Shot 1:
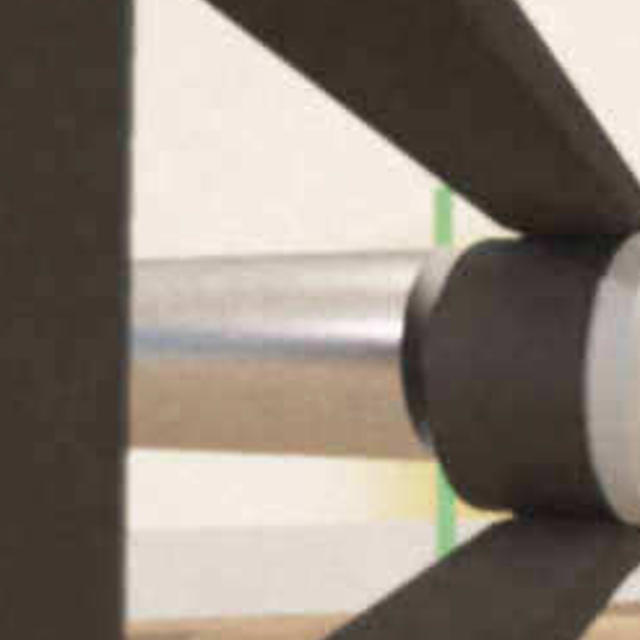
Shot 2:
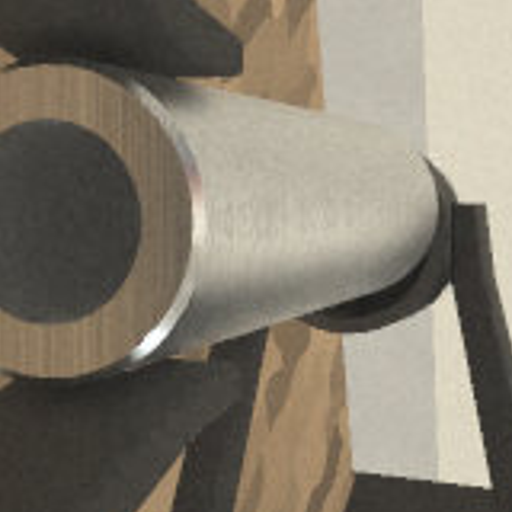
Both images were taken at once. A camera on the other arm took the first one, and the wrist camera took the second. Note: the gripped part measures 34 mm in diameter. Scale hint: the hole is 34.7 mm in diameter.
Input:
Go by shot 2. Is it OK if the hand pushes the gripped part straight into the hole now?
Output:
Not yet. Move the gripped part 0.3 cm left and 0.5 cm down in the image. Then guide it straight in.
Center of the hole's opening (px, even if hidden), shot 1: [494, 375]
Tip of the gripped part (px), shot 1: [455, 355]
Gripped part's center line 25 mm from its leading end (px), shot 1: [319, 355]
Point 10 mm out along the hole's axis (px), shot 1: [435, 373]
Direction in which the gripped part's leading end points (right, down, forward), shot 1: [0.94, 0.02, -0.35]
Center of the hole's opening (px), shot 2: [345, 233]
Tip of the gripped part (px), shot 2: [350, 207]
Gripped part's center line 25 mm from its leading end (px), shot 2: [318, 209]
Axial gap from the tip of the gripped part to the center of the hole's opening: 1.0 cm
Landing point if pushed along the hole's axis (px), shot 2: [360, 208]
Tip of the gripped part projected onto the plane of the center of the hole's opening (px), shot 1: [510, 356]
